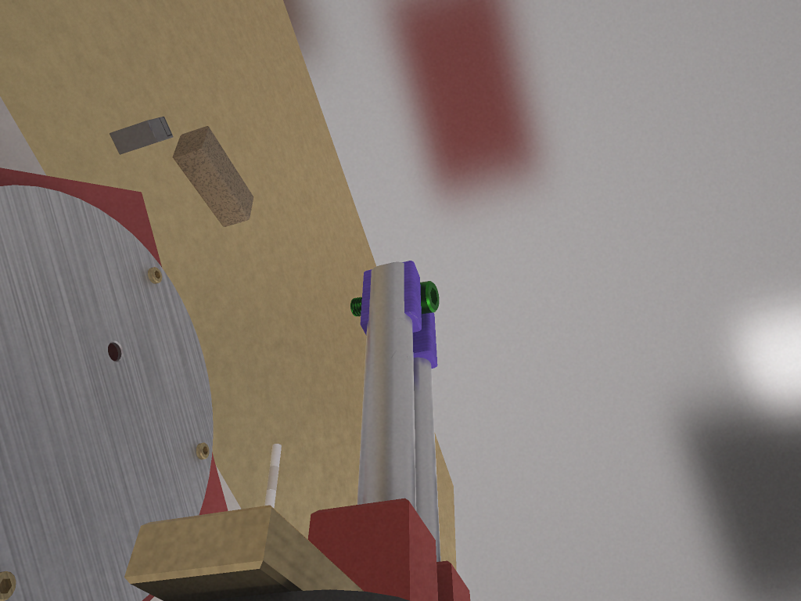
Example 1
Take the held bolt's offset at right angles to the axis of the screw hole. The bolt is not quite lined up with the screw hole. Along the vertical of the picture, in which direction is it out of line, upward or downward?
Downward
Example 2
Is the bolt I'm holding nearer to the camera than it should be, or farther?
It's farther than it should be.
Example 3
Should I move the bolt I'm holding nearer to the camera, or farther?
I should move it nearer.
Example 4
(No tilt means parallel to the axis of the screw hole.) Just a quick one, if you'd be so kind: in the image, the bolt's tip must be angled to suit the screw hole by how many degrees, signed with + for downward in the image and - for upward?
+5.0°
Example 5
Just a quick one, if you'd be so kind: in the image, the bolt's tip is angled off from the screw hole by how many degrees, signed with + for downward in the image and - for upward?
-5.0°
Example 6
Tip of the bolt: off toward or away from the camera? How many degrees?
Away, 14.7°
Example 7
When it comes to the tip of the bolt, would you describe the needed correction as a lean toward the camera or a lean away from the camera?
Toward
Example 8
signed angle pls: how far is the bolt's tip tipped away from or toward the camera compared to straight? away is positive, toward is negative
+14.7°
